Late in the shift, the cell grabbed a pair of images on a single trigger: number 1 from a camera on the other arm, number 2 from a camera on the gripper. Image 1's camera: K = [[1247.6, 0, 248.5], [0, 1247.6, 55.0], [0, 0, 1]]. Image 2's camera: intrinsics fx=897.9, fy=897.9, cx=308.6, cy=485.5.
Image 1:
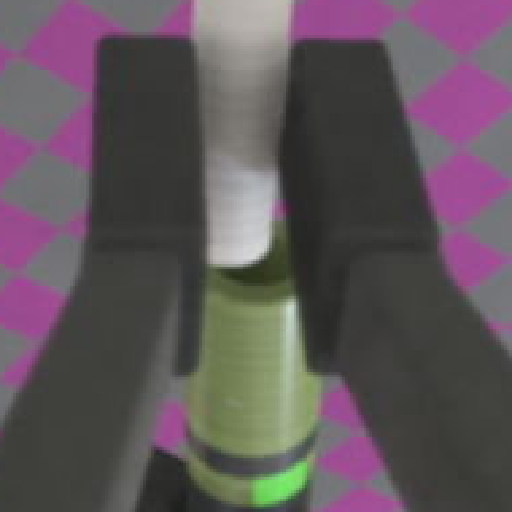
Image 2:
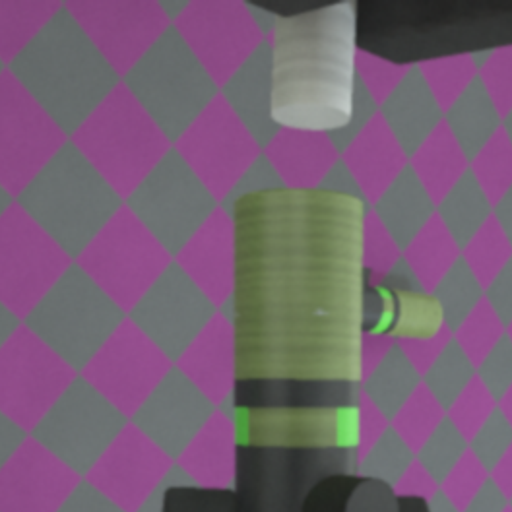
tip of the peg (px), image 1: (226, 238)
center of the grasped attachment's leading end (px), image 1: (256, 258)
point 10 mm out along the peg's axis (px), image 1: (219, 327)
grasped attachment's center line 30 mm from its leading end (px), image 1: (248, 490)
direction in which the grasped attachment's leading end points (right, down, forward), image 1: [0.03, -0.88, -0.46]
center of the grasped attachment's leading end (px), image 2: (298, 202)
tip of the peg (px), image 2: (310, 117)
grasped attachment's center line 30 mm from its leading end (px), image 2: (296, 489)
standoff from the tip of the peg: 6.5 mm
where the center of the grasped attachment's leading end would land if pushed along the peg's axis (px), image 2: (301, 137)
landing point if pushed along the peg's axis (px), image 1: (261, 201)

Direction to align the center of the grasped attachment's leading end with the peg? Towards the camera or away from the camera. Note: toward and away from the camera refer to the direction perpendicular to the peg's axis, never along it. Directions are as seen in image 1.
towards

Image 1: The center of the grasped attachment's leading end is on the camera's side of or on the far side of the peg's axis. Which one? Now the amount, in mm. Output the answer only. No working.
far side, 6.0 mm

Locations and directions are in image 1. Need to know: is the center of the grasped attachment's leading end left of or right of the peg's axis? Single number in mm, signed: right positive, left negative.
2.9

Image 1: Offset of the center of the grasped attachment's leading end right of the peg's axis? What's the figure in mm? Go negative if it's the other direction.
2.9

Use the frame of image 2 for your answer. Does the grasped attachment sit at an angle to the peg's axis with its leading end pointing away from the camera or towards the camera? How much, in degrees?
towards, 1 degree

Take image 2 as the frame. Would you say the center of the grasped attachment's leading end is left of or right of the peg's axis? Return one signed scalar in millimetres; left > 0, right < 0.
0.8
